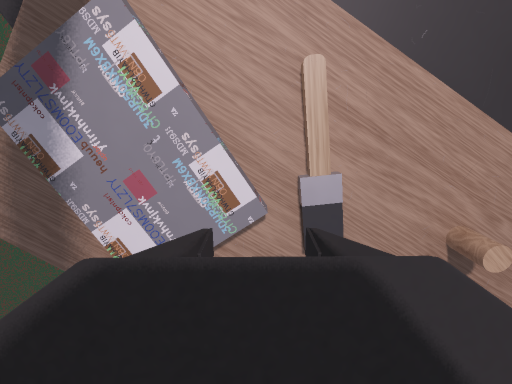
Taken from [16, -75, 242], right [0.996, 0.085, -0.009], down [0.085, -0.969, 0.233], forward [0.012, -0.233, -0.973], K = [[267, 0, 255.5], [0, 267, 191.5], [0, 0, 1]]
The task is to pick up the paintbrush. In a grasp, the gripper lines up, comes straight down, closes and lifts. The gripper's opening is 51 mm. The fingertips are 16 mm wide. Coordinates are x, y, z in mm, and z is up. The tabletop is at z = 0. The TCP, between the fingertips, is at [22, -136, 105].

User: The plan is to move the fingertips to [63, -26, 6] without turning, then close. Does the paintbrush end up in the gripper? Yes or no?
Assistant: Yes

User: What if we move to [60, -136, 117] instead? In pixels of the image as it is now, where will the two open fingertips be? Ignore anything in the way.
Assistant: [284, 257] and [384, 257]

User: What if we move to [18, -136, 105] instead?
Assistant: [207, 241] and [299, 240]
